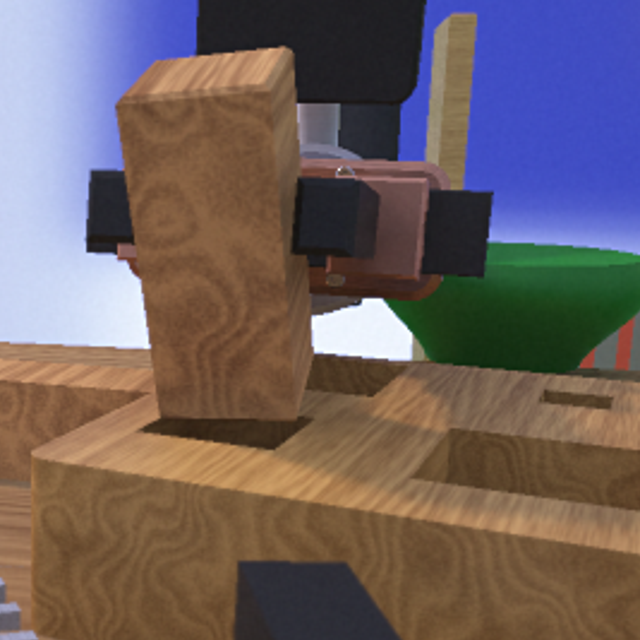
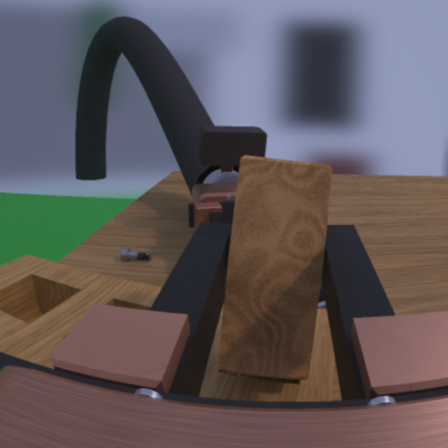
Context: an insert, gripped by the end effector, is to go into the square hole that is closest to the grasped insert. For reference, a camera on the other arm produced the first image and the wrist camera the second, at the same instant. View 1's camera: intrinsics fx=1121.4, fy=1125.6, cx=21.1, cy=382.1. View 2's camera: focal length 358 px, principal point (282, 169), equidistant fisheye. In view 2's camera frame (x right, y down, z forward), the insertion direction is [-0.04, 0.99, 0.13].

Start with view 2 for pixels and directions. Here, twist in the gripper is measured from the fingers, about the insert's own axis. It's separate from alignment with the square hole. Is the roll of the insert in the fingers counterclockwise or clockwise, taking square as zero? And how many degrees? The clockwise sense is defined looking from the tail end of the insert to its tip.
counterclockwise, 1°
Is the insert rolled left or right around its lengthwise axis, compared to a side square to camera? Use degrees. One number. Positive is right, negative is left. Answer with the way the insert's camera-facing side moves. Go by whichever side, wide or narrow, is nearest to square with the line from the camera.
0
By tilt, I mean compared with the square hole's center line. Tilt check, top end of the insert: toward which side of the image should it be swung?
Left
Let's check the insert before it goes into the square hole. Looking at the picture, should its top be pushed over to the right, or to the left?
Left
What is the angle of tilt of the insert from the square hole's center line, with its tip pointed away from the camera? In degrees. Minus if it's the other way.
-17
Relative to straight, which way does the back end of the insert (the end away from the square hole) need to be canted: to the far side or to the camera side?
Camera side
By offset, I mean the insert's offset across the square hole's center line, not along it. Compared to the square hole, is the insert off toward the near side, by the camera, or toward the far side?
Toward the near side, 12 mm.
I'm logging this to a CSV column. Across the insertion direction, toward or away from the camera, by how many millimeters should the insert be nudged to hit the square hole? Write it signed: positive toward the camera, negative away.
-12
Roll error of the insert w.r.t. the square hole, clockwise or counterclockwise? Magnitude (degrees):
counterclockwise, 9°
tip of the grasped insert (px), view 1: (239, 389)
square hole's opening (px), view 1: (227, 424)
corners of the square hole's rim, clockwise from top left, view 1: (135, 431), (188, 402), (316, 418), (274, 450)
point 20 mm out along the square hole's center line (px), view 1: (231, 336)
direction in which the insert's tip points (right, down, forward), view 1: [0.18, 0.88, 0.45]
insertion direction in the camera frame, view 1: [0.00, 0.98, 0.21]
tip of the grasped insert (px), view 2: (264, 362)
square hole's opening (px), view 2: (265, 355)
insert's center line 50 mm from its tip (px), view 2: (278, 232)
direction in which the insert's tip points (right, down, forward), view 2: [-0.11, 0.98, -0.17]
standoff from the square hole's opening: 6 mm
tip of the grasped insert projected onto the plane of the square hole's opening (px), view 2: (263, 373)
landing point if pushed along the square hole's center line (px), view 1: (238, 413)
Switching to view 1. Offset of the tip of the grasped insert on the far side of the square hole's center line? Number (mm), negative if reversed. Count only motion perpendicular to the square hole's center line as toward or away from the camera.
11
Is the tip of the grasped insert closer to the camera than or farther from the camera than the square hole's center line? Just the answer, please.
farther
